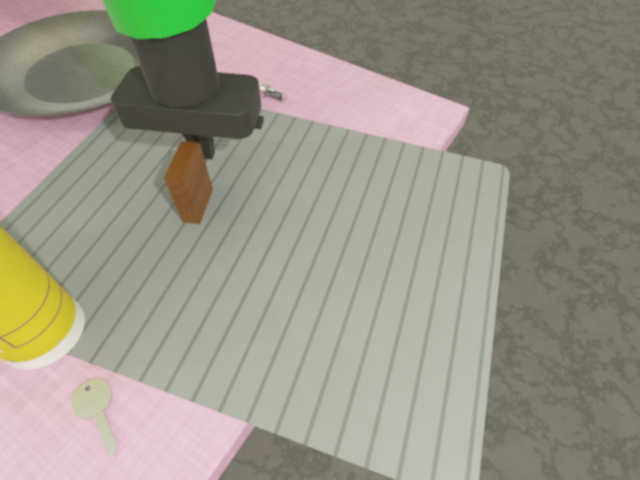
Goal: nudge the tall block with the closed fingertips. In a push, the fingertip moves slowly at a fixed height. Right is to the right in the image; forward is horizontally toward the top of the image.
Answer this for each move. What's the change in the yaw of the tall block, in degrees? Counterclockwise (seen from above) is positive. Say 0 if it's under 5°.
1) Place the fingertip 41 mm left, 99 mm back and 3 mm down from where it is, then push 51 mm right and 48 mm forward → 33
